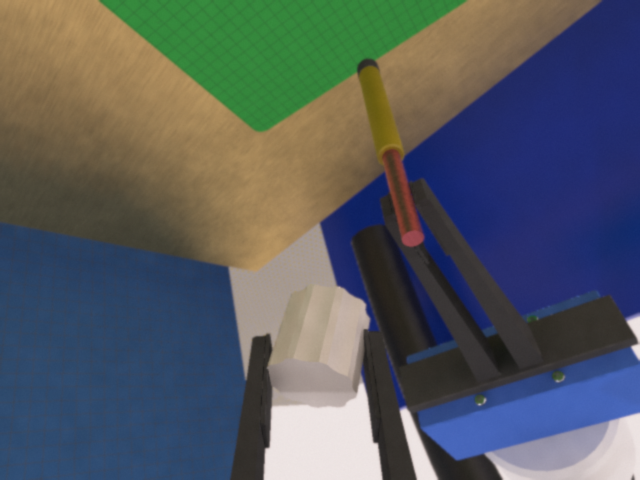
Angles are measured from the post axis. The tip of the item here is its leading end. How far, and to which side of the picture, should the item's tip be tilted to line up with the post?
14° to the left
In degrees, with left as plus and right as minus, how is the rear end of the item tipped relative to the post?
+14°
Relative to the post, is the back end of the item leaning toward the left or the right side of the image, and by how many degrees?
Toward the left side, 14 degrees
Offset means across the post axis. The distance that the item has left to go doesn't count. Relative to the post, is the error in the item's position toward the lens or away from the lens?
Away from the lens
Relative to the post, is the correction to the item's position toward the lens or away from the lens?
Toward the lens
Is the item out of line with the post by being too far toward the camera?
No
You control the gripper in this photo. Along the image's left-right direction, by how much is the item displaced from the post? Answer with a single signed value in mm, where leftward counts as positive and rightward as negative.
+26.8 mm
